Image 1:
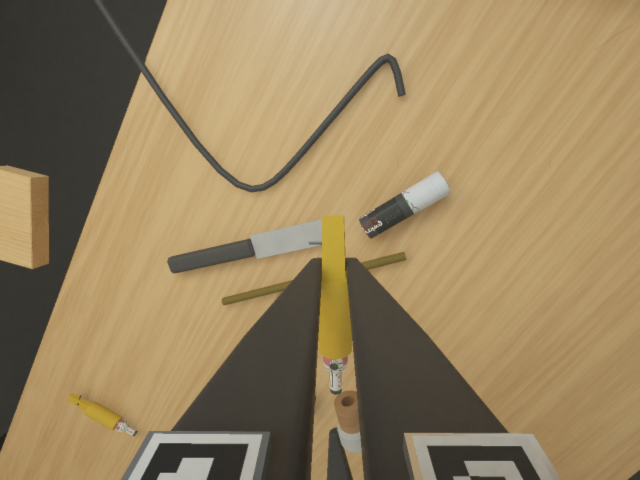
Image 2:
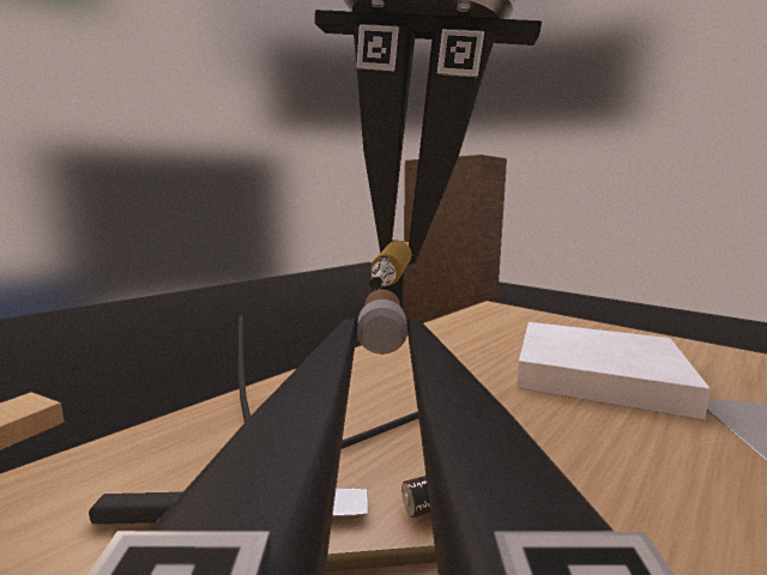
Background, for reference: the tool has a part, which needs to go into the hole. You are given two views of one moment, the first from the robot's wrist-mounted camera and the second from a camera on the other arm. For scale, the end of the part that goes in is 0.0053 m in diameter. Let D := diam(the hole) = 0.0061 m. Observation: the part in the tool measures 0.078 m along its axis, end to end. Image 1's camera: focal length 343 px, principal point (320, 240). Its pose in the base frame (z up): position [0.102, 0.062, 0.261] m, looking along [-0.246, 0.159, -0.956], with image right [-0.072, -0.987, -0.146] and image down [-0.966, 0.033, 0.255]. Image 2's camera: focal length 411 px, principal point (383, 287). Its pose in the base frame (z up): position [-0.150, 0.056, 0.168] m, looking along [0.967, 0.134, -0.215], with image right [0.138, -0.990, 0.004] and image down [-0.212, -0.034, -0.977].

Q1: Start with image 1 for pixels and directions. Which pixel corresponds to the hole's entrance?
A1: (347, 401)

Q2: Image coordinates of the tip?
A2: (335, 390)

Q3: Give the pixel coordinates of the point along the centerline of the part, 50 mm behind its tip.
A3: (334, 286)

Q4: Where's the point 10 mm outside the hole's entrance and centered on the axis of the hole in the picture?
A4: (343, 383)

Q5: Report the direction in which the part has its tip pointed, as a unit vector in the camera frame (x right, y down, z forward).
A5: [0.03, 0.94, 0.34]

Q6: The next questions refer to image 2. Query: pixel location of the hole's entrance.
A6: (382, 306)

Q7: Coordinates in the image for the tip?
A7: (375, 284)

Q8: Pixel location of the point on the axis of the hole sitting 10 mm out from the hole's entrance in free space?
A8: (382, 297)

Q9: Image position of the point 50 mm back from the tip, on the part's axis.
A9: (396, 255)

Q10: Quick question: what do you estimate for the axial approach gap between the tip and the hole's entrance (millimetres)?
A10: 11.2 mm

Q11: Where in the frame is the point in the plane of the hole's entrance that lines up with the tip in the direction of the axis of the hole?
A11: (374, 293)

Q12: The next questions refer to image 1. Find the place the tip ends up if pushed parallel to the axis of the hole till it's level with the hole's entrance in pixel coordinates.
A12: (341, 410)

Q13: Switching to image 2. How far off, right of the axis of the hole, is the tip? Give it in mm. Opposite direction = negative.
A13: -2.8

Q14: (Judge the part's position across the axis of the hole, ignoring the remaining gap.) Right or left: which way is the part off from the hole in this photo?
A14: It's off to the left.

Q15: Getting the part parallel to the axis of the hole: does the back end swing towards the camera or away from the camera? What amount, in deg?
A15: towards, 1°

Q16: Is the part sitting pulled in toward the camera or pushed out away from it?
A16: Pulled in toward the camera, 4.7 mm.
